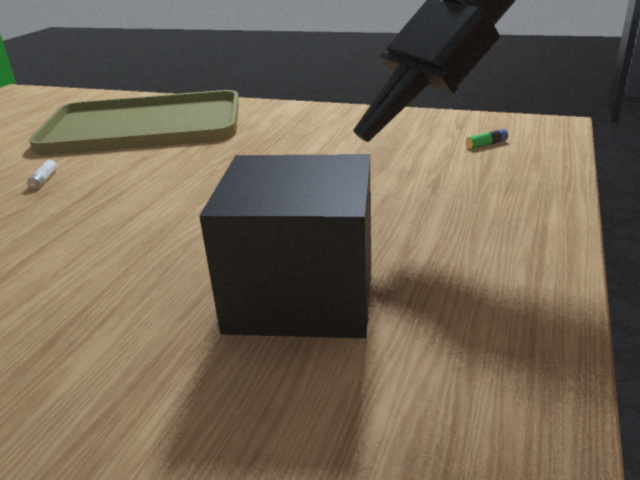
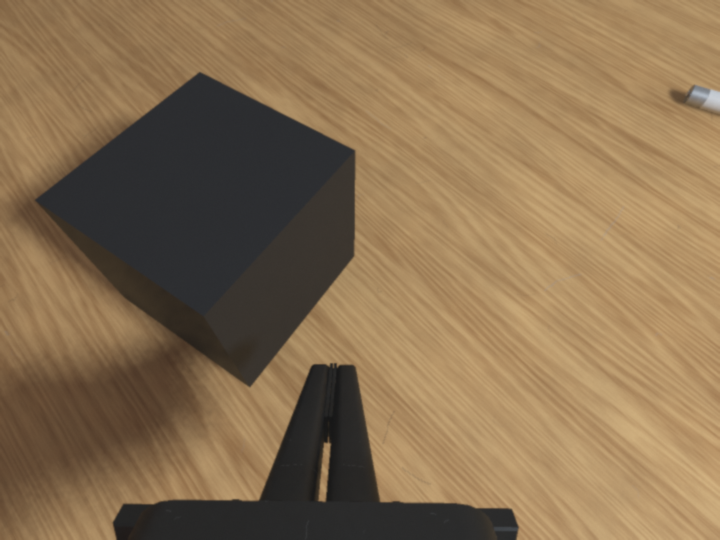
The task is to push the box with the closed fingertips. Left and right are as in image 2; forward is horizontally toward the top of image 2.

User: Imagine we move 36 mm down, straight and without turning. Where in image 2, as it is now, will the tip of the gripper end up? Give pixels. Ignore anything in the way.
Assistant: (336, 400)

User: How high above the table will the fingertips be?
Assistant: 51 mm

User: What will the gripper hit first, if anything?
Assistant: Nothing

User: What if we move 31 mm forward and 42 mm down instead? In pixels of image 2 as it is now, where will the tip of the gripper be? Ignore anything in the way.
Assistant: (338, 337)

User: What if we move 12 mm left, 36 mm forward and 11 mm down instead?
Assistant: (308, 300)
